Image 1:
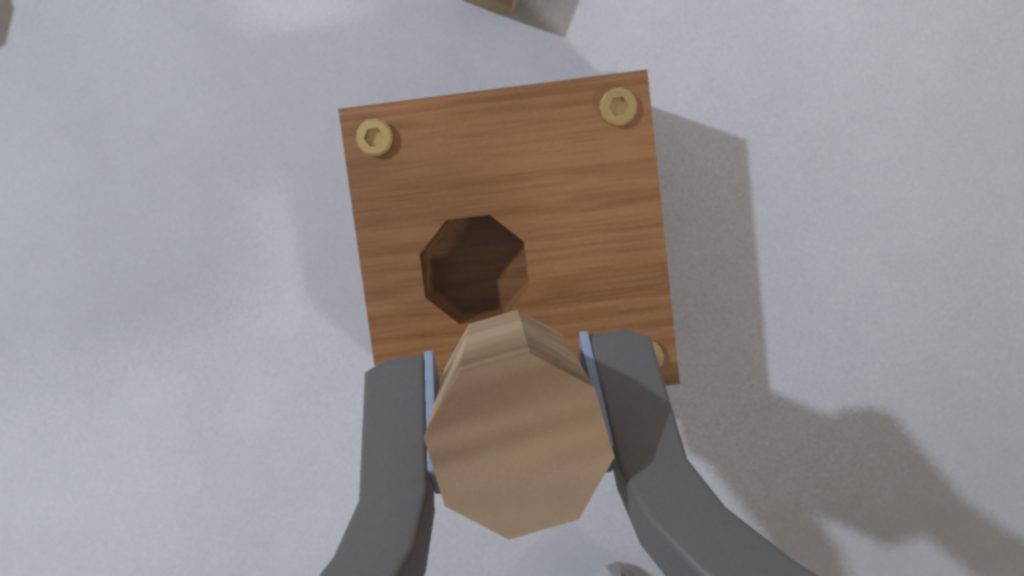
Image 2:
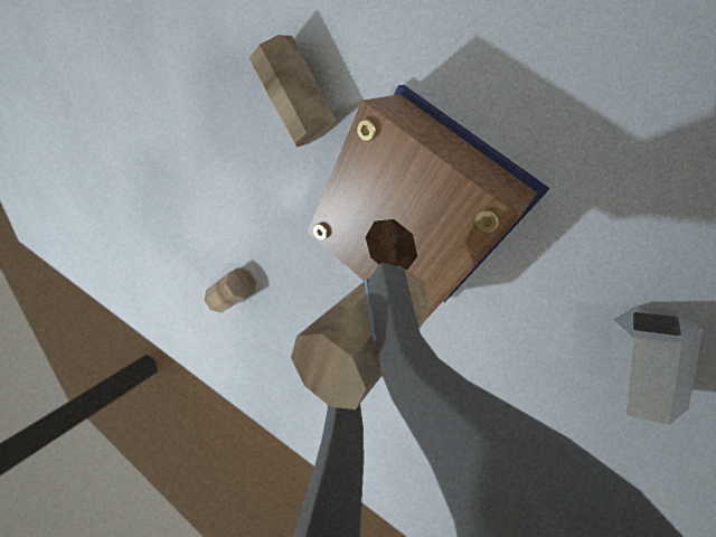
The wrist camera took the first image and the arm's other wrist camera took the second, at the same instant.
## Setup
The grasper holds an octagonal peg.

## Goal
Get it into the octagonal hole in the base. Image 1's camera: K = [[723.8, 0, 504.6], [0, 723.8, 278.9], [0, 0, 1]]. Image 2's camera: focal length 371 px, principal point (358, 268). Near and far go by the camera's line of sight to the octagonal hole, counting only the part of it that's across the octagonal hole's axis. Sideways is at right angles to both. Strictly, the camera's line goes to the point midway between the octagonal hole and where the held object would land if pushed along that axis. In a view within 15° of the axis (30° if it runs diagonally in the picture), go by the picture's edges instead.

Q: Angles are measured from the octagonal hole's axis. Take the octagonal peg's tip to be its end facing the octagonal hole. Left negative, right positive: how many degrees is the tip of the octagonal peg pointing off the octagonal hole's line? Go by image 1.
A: -1.7°

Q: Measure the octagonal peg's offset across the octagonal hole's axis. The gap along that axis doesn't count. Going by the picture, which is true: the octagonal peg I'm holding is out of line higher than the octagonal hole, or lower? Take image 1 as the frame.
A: lower

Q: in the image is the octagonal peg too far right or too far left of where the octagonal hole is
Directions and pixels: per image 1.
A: too far right

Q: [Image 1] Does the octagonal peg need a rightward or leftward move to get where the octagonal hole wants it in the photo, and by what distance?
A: Leftward, 6 mm
